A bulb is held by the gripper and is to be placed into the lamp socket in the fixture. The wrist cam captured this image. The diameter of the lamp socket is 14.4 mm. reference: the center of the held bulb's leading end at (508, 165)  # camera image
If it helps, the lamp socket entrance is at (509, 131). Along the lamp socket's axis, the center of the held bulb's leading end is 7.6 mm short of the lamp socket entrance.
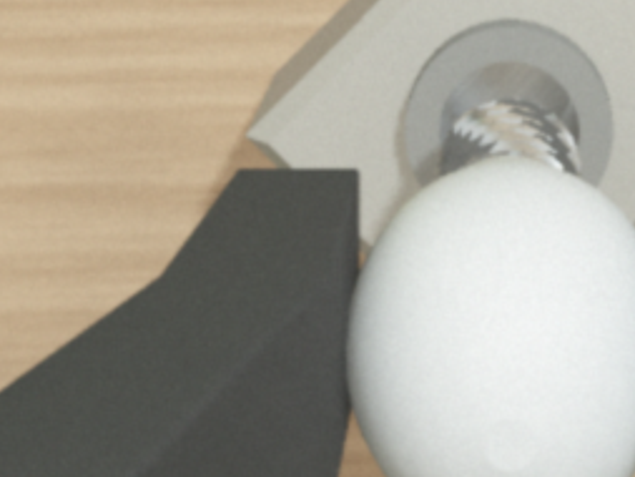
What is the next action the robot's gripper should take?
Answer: It's lined up and straight, so slide it straight in.
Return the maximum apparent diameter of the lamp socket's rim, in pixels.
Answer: 140 px
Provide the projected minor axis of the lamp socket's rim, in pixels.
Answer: 139 px
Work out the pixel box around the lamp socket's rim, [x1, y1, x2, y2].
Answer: [439, 62, 578, 201]
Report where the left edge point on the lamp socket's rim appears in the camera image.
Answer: (439, 131)
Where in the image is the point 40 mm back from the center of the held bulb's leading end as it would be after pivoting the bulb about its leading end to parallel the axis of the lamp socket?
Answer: (508, 429)
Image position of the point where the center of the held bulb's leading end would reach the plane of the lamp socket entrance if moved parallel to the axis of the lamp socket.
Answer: (508, 132)
